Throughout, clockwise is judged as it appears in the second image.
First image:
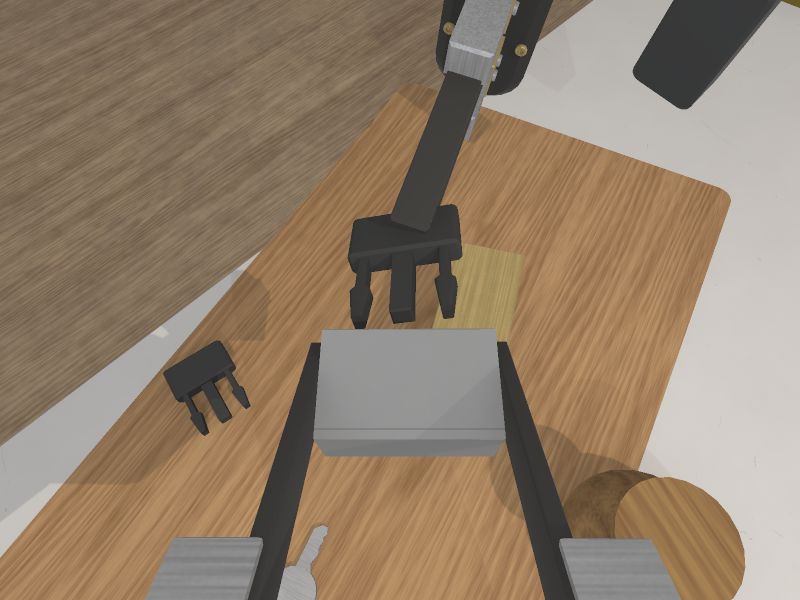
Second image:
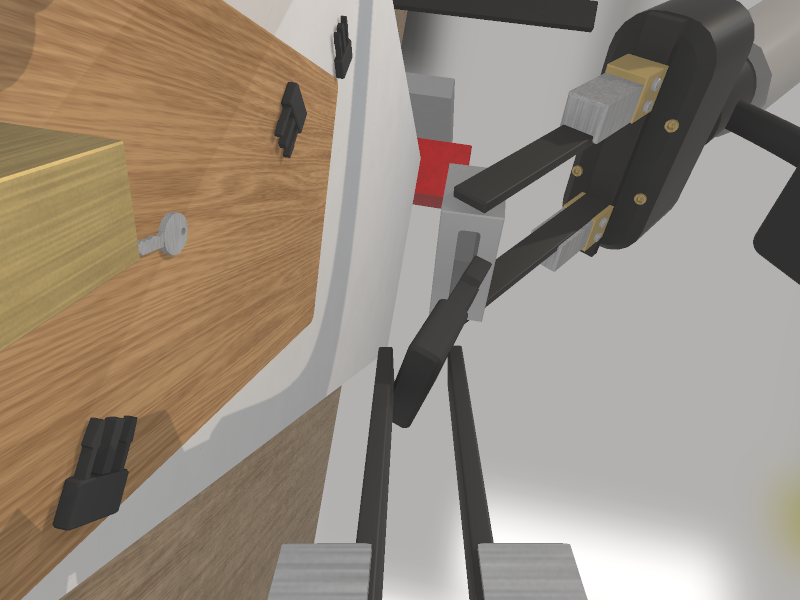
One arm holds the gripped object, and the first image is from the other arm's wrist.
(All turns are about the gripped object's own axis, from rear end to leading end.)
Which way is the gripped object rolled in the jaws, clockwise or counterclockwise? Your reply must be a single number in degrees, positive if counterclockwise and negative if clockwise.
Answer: -17
